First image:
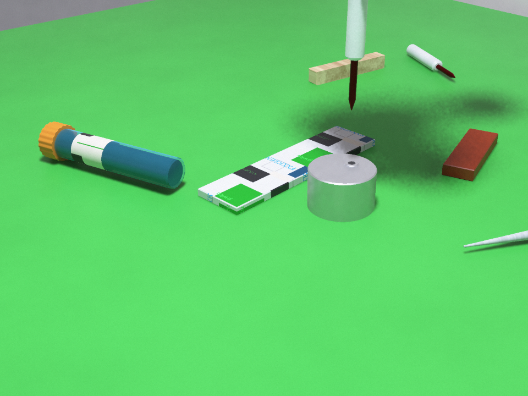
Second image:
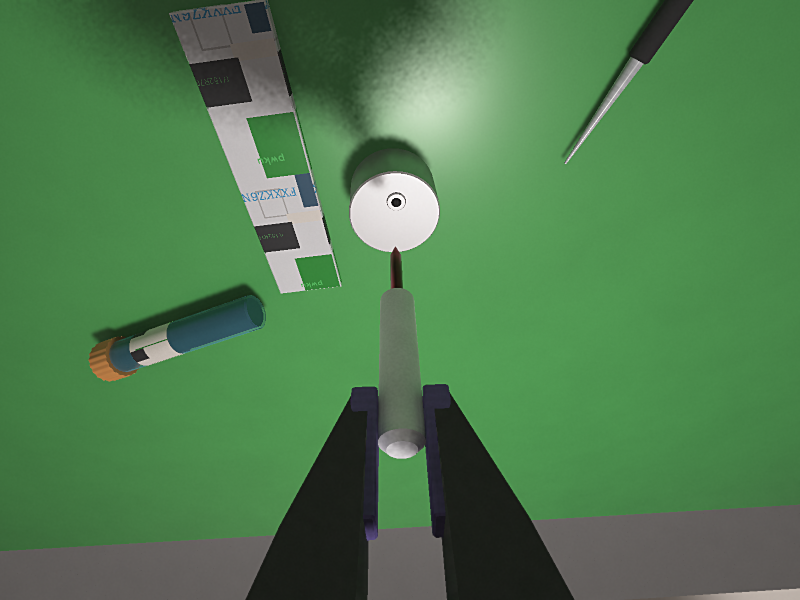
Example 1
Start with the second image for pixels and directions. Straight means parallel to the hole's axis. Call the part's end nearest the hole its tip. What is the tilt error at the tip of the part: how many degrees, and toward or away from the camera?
2° away from the camera
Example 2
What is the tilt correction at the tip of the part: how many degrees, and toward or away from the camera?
2° toward the camera
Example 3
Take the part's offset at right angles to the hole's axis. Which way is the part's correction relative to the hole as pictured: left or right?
Right
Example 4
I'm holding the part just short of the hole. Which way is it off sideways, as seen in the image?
Left.
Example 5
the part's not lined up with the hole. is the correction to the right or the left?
to the right
